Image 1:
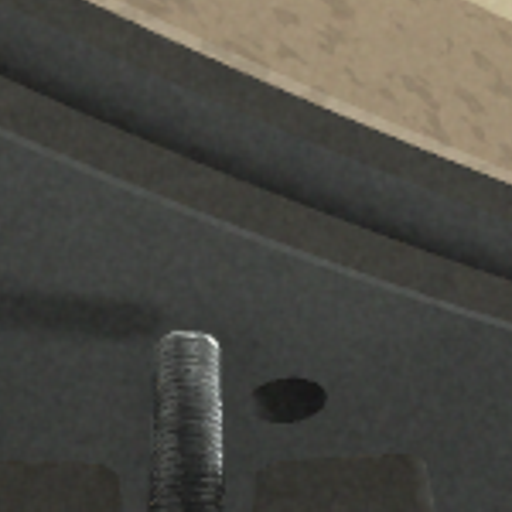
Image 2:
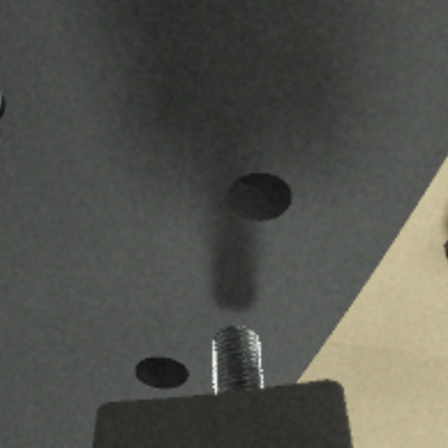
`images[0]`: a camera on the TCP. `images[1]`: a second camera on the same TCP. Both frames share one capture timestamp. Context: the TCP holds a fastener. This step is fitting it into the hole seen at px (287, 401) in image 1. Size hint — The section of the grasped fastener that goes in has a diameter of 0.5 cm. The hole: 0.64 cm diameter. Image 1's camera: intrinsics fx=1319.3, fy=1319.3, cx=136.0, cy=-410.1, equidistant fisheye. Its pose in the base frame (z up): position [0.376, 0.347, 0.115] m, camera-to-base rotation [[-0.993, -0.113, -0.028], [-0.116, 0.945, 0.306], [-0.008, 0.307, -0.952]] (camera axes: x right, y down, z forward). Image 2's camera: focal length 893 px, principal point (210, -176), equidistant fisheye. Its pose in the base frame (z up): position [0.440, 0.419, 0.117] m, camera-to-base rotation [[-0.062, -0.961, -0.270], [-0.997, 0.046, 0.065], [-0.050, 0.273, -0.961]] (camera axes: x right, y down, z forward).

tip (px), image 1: (186, 350)
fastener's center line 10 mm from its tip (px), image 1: (186, 451)
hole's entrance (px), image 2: (161, 373)
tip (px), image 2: (235, 338)
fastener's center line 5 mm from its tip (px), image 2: (237, 372)
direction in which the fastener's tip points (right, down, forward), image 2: [-0.02, -0.24, 0.97]
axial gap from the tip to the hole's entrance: 2.5 mm
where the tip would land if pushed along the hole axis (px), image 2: (236, 322)
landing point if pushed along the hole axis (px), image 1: (185, 325)

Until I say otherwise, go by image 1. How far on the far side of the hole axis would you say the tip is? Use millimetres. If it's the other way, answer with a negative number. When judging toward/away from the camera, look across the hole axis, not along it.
-10.9

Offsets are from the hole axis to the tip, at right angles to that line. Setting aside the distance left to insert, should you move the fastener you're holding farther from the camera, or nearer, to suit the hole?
Farther

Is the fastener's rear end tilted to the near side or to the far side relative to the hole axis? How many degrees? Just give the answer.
near side, 4.1 degrees

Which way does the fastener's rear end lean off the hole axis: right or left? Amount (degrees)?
left, 0.9 degrees
